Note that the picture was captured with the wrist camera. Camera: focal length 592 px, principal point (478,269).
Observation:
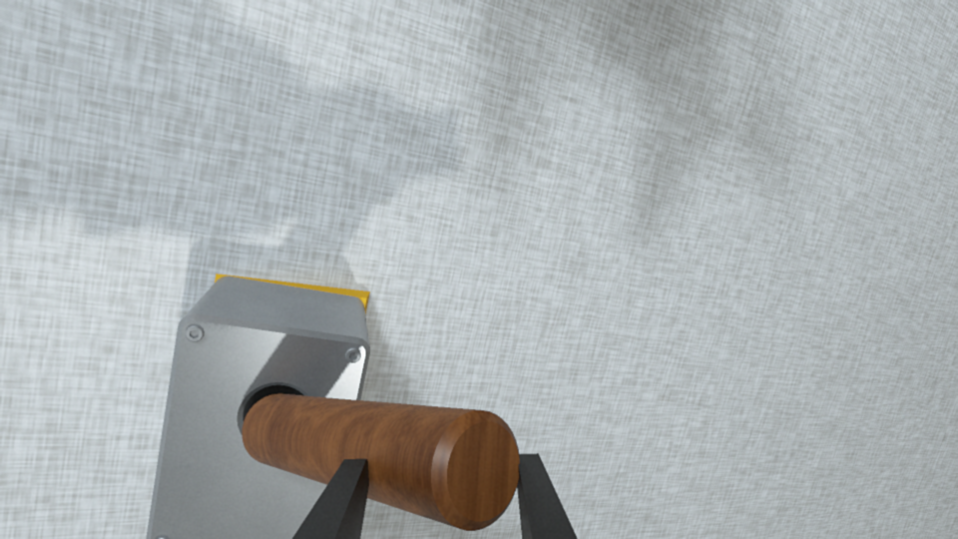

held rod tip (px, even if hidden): (274,428)
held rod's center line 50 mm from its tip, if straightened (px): (251,527)
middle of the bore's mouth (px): (277,417)
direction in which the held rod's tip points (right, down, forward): [-0.64, 0.13, 0.76]
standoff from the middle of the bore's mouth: 7.5 mm

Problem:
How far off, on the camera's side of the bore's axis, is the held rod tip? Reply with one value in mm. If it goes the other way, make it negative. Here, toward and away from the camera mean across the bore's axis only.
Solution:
0.0

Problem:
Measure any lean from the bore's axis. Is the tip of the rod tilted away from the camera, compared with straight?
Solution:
Yes

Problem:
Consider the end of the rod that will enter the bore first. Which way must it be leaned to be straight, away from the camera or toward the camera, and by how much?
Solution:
Toward the camera, 25.4°

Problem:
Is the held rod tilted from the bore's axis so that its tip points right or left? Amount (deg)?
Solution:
left, 21.8°
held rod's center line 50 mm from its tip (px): (350,443)
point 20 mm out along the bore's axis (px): (270,448)
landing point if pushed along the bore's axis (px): (277,417)
